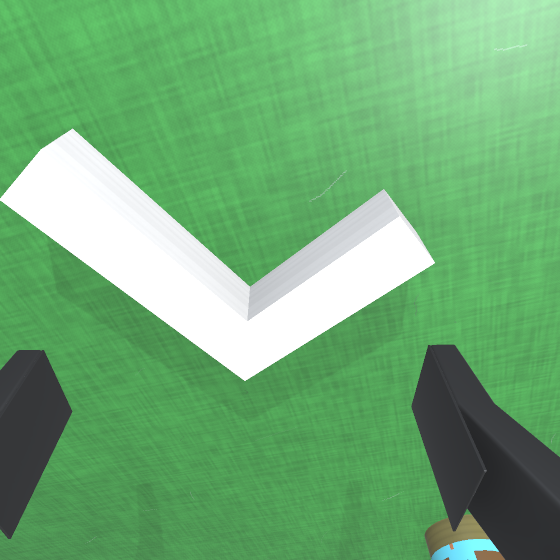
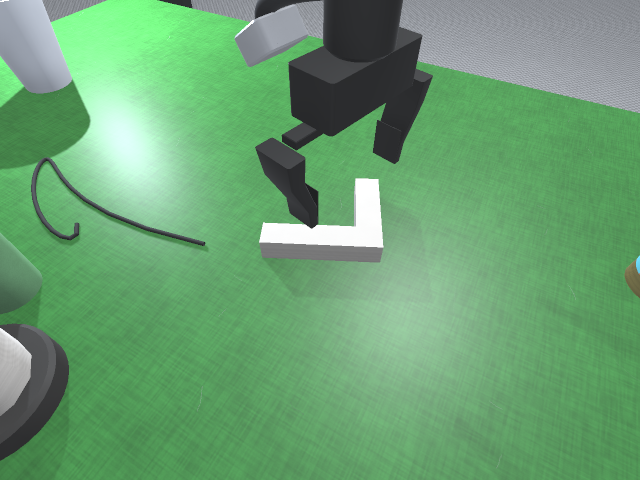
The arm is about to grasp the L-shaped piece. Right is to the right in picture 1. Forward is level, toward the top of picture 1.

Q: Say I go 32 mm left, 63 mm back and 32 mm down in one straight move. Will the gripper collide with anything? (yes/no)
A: no
